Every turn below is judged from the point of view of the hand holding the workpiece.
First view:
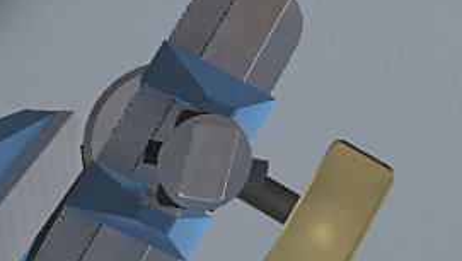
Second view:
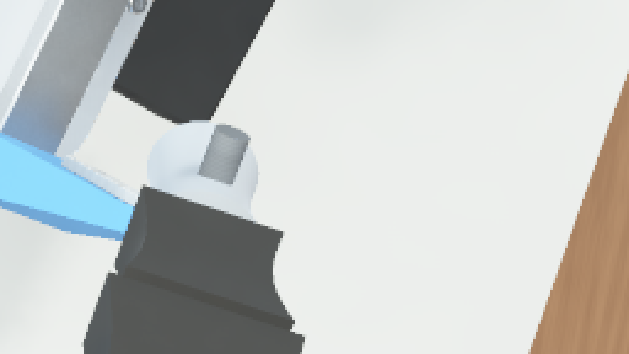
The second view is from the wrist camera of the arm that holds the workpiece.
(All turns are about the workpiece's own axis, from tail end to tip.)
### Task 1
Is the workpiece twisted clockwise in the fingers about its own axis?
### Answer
yes
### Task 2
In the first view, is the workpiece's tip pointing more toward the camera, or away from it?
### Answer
toward
